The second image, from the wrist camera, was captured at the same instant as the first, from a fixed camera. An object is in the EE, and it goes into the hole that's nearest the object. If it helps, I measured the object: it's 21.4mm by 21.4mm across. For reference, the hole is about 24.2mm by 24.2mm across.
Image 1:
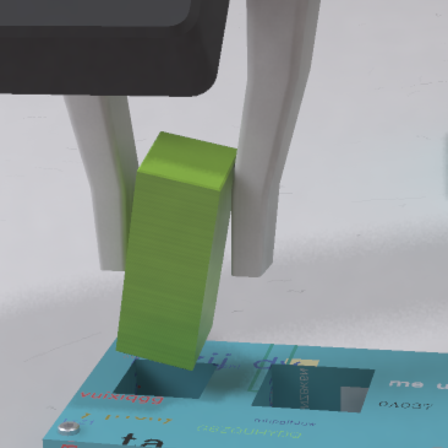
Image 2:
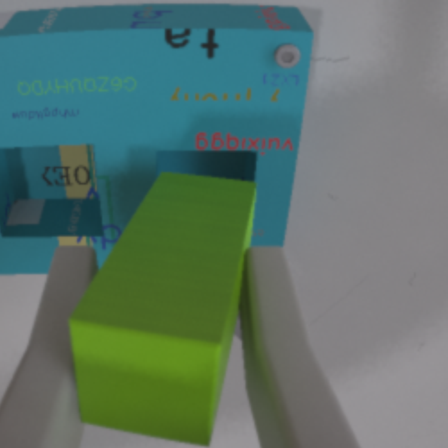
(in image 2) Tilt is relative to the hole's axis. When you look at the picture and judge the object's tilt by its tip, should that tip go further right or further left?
The tip should go further left.

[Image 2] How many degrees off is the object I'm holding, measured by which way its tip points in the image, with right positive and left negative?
11.2°

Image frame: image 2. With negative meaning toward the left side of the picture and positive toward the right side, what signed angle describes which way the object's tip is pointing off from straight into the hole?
+11.2°

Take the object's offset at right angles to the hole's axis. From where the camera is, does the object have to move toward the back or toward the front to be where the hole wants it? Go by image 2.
back

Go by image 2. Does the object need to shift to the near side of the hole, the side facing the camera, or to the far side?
far

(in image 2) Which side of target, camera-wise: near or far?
Near.

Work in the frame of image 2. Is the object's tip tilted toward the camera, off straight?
No.

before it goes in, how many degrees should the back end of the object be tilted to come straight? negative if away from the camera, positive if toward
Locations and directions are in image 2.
-13.5°

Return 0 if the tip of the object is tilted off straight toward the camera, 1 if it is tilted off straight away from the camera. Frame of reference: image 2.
1
